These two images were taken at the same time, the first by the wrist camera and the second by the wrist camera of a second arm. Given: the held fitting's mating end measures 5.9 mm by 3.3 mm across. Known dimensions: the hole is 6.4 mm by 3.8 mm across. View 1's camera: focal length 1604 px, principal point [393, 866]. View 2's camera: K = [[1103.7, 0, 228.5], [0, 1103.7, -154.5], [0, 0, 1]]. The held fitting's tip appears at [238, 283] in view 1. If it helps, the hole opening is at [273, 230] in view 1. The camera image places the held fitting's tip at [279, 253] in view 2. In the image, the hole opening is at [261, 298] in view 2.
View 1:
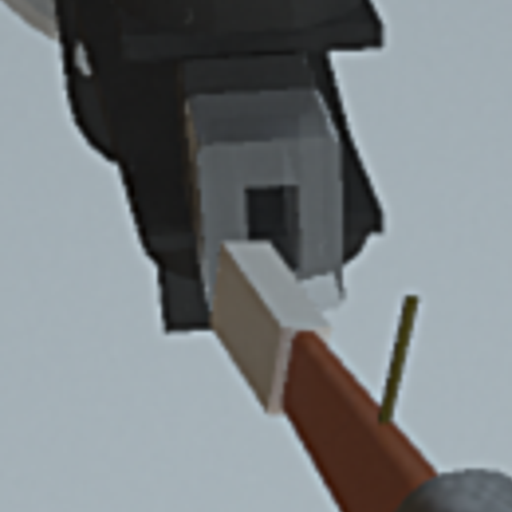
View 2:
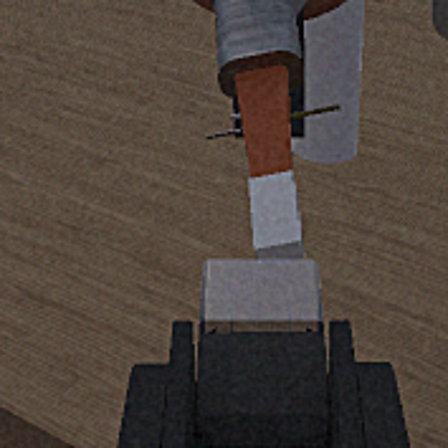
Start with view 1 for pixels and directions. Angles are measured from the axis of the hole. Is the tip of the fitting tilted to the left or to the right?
The tip is tilted to the left.
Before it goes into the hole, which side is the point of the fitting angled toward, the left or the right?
It's angled toward the left.
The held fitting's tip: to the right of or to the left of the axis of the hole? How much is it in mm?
left, 3.3 mm
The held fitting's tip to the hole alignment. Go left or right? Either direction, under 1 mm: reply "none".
right
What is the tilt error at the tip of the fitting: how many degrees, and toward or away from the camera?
5.7° toward the camera
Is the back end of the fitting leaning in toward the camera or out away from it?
away
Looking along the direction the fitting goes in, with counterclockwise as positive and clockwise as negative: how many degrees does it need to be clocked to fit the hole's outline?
11.6°
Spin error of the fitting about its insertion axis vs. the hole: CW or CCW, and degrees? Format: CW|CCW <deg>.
CW 11.6
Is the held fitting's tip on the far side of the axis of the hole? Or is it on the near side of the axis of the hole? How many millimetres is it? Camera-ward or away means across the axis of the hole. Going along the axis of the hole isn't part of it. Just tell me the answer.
near side, 3.2 mm
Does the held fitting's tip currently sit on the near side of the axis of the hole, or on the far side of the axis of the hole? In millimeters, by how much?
near side, 3.2 mm
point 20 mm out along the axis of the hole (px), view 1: [311, 360]
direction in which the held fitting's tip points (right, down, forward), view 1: [-0.38, -0.69, 0.61]
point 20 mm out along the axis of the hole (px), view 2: [259, 195]
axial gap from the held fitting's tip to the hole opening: 13.3 mm
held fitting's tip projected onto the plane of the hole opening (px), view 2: [282, 327]
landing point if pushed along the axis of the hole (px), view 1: [217, 201]
